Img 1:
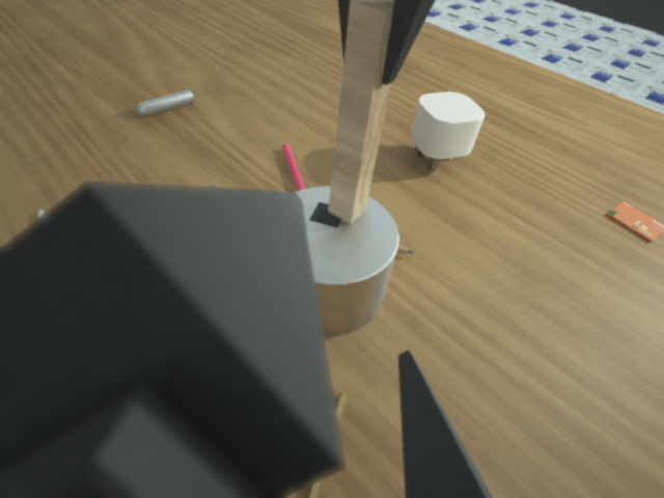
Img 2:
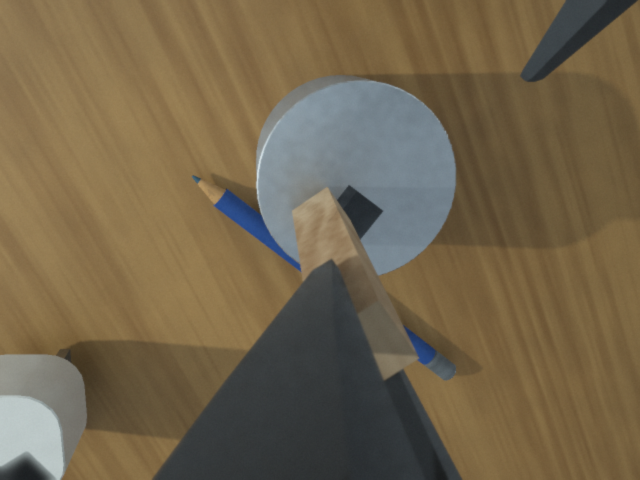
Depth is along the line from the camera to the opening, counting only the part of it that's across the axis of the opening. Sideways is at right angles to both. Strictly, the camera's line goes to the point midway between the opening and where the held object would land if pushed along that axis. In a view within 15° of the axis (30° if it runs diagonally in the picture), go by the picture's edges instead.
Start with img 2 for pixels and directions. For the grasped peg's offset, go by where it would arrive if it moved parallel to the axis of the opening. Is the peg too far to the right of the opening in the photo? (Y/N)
N
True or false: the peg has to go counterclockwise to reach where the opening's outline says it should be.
True.
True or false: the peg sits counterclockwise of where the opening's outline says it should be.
False.
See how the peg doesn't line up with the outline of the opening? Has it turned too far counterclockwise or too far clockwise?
clockwise
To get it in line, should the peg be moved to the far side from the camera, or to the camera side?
To the far side from the camera, 4.8 mm.
